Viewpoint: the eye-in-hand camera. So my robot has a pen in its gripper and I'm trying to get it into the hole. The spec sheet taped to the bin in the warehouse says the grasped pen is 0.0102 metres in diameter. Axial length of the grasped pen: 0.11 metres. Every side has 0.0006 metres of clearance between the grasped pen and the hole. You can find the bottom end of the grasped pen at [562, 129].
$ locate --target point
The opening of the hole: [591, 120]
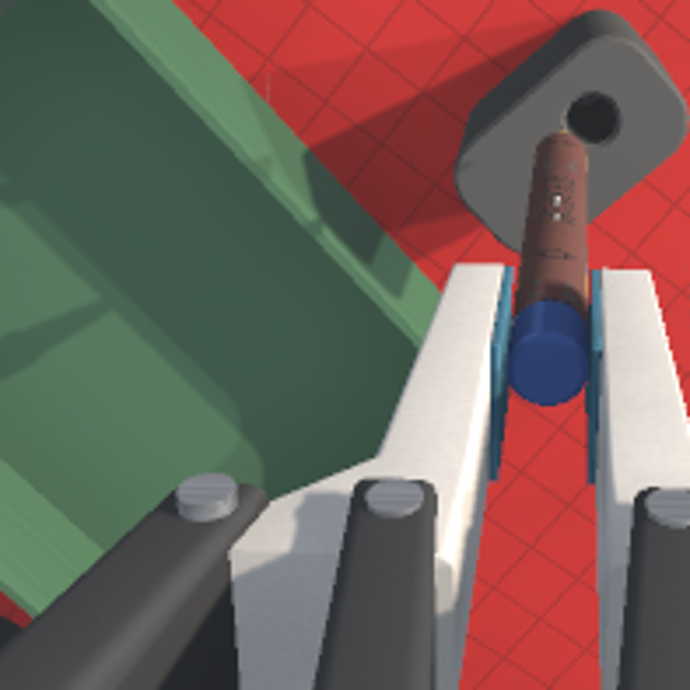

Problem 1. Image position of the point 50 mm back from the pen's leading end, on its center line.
[557, 207]
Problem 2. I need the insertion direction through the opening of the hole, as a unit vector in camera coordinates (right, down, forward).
[-0.03, -0.28, 0.96]
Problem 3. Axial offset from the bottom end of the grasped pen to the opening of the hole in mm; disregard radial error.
Unclear from nearly end-on: probably 0 to 24 mm. A side view would help.
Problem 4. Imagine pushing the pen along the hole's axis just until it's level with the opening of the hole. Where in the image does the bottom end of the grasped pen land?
[561, 118]
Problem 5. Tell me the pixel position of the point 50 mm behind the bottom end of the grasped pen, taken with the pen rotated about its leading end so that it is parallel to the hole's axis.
[568, 196]
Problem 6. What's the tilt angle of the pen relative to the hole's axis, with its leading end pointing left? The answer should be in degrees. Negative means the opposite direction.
-2
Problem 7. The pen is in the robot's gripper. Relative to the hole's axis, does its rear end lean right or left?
Left
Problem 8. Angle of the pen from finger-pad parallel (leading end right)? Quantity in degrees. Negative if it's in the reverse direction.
0
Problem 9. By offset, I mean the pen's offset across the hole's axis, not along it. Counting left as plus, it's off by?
6.8 mm
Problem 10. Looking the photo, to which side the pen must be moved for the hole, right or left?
Right
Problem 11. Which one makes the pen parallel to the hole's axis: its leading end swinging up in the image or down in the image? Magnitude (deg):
Down, 2°
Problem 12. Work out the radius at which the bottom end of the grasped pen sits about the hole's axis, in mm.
6.8 mm
